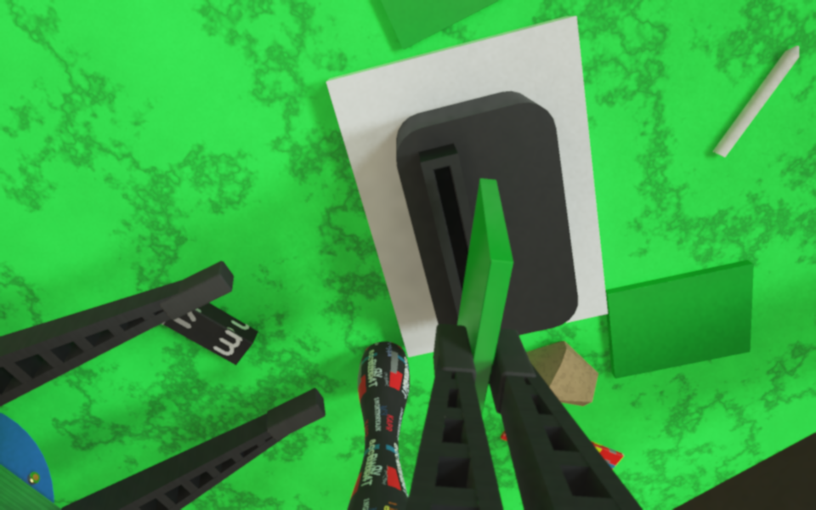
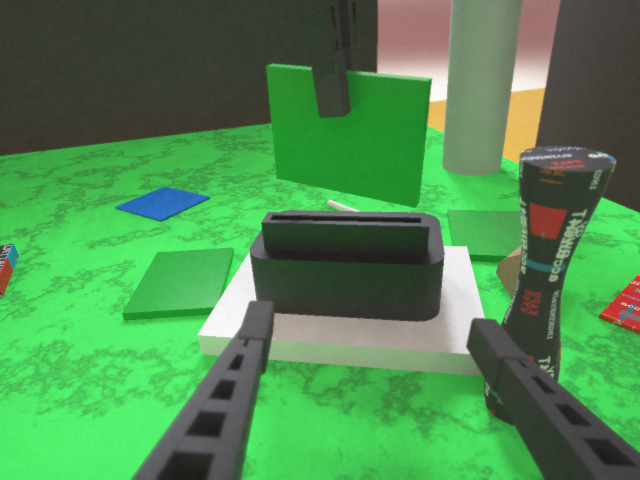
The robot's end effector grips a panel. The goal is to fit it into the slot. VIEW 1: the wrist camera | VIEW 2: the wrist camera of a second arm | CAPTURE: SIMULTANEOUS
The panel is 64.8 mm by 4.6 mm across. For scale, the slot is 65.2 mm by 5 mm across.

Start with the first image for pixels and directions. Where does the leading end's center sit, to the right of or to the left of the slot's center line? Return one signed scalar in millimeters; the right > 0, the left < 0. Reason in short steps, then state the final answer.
Leading end at [472, 277], slot at [462, 261]
Gap along the axis ≈ 12.6 mm
Pushed straight in, it lands at [467, 260]
Its miss has a component of 4.6 px to the right
Scale that way ≈ 3.02 px/mm
Offset = 4.6 / 3.02 = 1.5 mm
Answer: 1.5
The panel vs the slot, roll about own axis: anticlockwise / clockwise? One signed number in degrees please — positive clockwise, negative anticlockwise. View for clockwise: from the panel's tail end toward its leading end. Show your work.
Across its leading end, its midline runs from [464, 276] to [479, 278]
Matched to the slot, that would run from [464, 278] to [479, 276]
So it's rolled about 19° clockwise
Answer: 19
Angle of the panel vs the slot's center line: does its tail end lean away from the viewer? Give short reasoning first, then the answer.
If it were straight, the panel would be seen about 28° from end-on
It's seen about 30° from end-on
Its tail end leans 30 - 28 = 2° away from the viewer, so its leading end points toward the viewer
Answer: yes
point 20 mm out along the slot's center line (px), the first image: [470, 289]
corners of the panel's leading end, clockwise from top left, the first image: [480, 178], [496, 179], [465, 359], [452, 358]
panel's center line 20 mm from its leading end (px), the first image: [474, 313]
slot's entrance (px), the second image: [344, 218]
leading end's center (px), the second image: [343, 190]
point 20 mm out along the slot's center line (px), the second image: [342, 174]
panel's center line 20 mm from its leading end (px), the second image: [343, 145]
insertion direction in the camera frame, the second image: [0.05, 0.88, 0.47]
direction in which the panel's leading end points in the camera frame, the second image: [0.04, 0.82, 0.56]
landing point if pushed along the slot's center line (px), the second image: [344, 217]
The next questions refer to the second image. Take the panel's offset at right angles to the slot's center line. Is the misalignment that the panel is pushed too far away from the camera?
Yes
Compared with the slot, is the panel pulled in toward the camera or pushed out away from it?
Pushed out
